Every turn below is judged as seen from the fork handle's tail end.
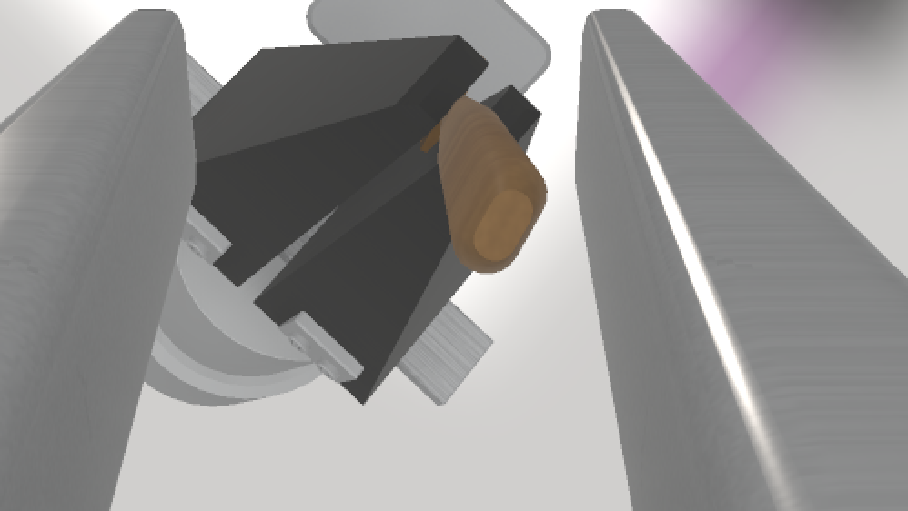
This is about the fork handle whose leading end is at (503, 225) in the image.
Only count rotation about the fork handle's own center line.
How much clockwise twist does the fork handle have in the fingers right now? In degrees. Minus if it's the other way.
+14
